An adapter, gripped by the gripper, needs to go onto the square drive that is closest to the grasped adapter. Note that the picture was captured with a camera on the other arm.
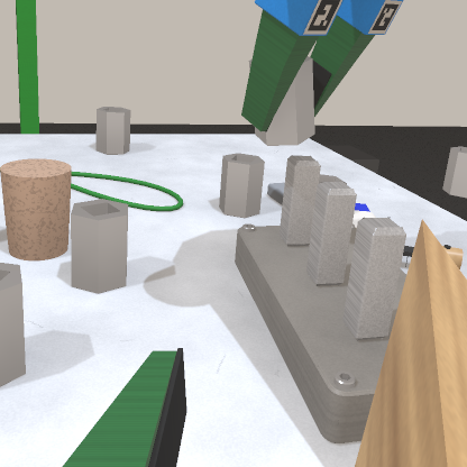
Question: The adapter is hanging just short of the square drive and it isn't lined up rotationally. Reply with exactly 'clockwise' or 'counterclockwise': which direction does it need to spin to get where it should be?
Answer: clockwise

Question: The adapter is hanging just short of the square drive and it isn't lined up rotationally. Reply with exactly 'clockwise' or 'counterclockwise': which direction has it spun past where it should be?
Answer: counterclockwise

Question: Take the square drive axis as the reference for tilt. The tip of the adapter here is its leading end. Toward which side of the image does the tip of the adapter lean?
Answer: Right

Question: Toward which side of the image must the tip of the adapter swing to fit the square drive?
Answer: Left

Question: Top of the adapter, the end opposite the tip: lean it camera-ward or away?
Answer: Away

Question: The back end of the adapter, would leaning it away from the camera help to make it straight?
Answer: Yes

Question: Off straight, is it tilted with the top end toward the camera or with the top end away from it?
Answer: Top toward

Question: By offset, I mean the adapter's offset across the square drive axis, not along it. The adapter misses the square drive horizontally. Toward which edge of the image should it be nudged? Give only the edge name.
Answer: right
